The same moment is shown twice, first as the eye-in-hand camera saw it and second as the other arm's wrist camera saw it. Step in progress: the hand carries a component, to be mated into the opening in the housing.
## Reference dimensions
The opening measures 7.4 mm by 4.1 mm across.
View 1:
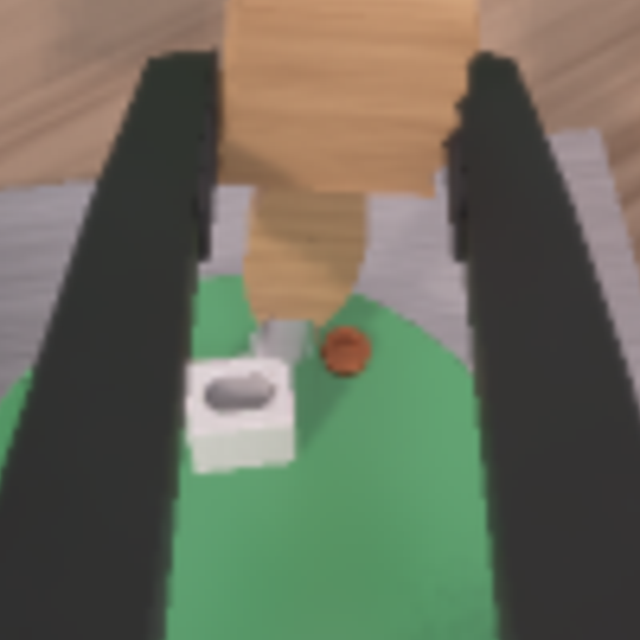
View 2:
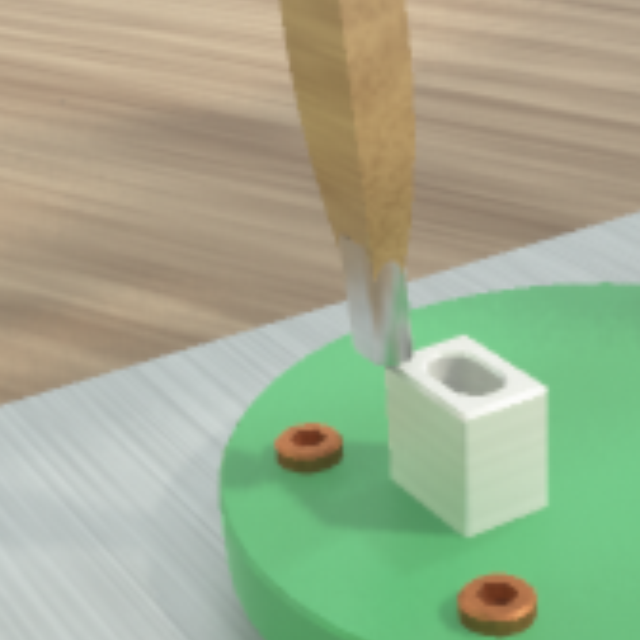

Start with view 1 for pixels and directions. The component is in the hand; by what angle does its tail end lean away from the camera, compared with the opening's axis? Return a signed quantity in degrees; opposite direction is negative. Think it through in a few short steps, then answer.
If it were straight, the component would be seen about 25° from end-on
It's seen about 26° from end-on
Its tail end leans 26 - 25 = 1° away from the camera, so its bottom points towards the camera
So: 1

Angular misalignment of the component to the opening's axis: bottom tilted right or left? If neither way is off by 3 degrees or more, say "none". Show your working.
Bottom at (283, 346)
50 mm back along its center line: (337, 78)
If it were straight, that would be at (270, 83)
The difference has a component of 67.3 px right
At about 11.73 px/mm, that's 67.3 / 11.73 = 5.7 mm
Its tail end leans asin(5.7 / 50) = 7° that way, so its bottom points left
So: left

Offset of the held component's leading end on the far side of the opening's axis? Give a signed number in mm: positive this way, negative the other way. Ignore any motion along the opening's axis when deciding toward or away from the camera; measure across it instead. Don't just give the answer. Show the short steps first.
View 1: bottom at (283, 346), opening at (239, 391)
View 2: bottom at (383, 352), opening at (464, 372)
Let g be the gap along the axis, d the offset away from view 1's camera, and s the offset to the right in view 1
s ≈ 5.0 mm
In view 1 it looks 4.0 mm out along the axis: 0.4 g + 0.91 d - 0.03 s = 4.0
In view 2 it looks 1.7 mm out along the axis: 0.89 g - 0.25 d + 0.39 s = 1.7
Solving: g = 0.9 mm, d = 4.2 mm
So: 4.2
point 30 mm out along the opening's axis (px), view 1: (225, 253)
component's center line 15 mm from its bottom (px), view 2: (359, 154)
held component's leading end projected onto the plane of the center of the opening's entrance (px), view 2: (384, 362)
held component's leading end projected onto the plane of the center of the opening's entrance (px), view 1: (283, 349)

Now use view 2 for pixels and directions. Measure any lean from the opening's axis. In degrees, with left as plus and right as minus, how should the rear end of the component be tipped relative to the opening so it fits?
-4°

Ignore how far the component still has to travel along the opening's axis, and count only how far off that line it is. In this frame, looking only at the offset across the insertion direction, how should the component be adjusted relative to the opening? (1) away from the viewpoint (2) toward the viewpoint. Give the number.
2
